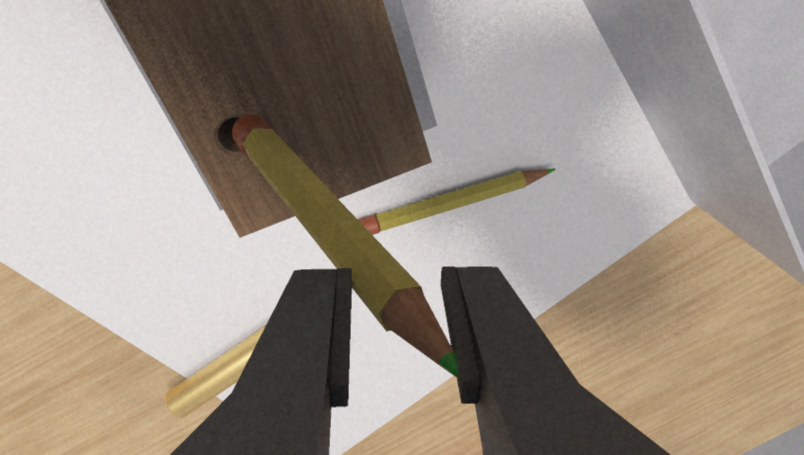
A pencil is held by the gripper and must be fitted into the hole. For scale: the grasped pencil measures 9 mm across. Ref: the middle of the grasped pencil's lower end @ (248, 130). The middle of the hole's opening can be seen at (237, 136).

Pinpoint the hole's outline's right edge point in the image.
(256, 136)
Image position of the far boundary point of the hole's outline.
(238, 153)
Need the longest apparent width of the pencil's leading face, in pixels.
28 px
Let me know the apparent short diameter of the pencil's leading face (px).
26 px
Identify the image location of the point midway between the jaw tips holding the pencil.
(396, 275)
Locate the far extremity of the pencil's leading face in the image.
(249, 143)
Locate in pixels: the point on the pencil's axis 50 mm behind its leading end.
(328, 222)
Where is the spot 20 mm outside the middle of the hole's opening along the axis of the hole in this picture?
(238, 169)
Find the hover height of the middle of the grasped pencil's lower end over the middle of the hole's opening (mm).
5.6 mm
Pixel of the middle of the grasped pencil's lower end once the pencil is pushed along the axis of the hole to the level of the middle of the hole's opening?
(248, 122)
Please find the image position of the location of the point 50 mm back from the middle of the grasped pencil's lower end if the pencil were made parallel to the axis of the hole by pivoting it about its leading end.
(256, 233)
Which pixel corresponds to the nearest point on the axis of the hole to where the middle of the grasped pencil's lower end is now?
(237, 144)
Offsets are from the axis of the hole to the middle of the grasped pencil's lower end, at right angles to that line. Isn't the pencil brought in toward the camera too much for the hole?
Yes
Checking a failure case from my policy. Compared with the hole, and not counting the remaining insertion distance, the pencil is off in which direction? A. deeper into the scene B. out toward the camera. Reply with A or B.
B
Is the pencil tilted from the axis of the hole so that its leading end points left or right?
Left
